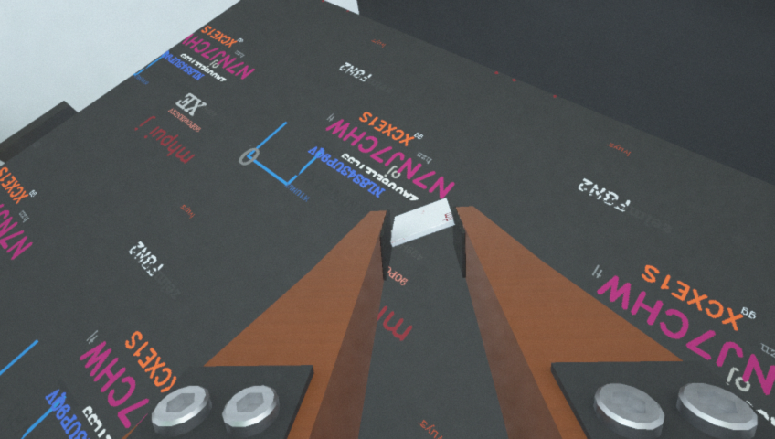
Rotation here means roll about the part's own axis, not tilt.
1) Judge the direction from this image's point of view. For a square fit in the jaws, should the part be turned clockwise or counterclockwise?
clockwise

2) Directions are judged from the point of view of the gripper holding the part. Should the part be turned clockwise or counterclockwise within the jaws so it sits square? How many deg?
clockwise, 18.0°

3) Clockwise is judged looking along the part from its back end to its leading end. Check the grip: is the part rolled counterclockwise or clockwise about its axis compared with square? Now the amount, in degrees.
counterclockwise, 18.0°

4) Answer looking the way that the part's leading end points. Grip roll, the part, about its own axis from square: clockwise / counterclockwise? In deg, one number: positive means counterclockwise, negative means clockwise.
18.0
